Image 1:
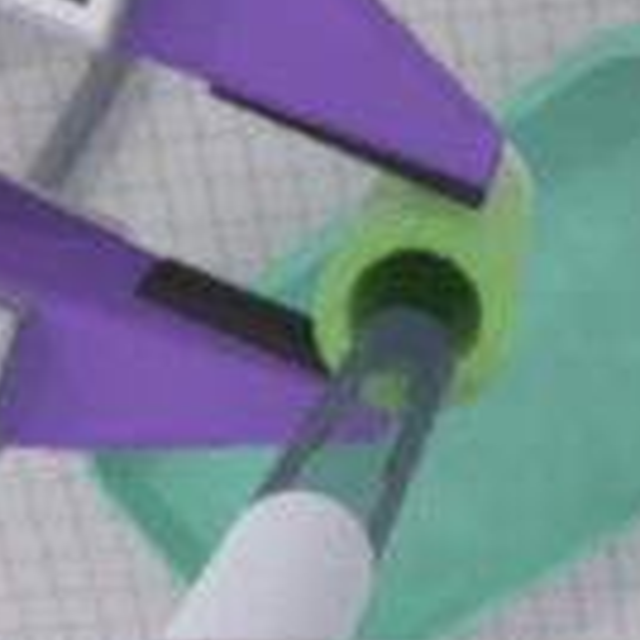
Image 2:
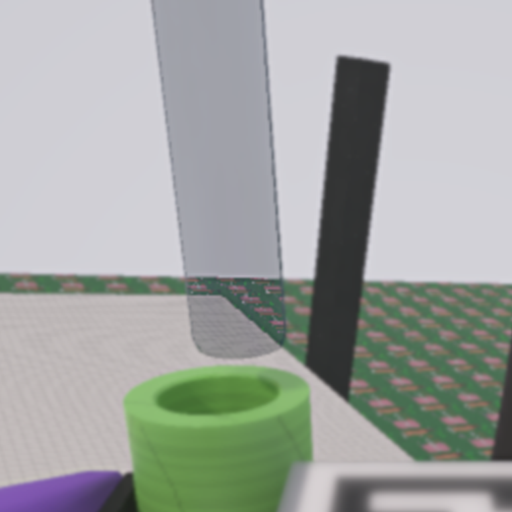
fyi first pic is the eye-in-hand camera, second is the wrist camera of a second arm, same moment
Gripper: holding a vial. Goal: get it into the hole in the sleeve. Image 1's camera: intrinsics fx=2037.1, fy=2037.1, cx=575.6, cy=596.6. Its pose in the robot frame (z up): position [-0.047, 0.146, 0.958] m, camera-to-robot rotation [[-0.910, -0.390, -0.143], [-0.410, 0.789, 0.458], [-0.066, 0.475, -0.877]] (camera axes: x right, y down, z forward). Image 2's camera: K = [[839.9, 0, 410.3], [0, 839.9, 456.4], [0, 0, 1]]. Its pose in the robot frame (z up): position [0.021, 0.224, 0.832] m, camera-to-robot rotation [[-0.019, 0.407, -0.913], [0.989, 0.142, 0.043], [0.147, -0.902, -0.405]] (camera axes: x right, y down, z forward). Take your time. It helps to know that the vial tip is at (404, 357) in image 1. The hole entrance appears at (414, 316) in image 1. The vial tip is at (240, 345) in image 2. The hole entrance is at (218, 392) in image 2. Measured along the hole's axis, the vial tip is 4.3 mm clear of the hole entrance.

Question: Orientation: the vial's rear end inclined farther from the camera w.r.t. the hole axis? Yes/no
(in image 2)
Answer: No
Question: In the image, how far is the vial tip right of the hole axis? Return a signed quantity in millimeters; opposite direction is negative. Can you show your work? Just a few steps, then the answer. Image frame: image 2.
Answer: Tip at (240, 345), hole at (218, 392)
Gap along the axis ≈ 4.3 mm
Pushed straight in, it lands at (244, 391)
Its miss has a component of 26.6 px right
Scale that way ≈ 11.34 px/mm
Offset = 26.6 / 11.34 = 2.3 mm
So: +2.3
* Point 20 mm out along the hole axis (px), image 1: (392, 379)
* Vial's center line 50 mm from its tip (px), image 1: (301, 560)
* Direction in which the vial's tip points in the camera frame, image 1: [0.04, -0.34, 0.94]
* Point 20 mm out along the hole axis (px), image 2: (195, 157)
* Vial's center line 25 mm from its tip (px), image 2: (210, 27)
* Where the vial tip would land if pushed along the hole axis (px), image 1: (409, 344)
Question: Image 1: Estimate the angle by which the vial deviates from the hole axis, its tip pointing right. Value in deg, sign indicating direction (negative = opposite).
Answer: +2
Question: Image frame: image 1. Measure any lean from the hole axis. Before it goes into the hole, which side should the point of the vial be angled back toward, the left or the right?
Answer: It should be angled back toward the left.
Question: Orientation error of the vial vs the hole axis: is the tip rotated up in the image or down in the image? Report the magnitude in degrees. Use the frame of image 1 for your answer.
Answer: Down, 1 degree
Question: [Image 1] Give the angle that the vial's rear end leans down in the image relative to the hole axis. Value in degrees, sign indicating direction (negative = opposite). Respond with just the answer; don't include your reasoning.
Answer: -1
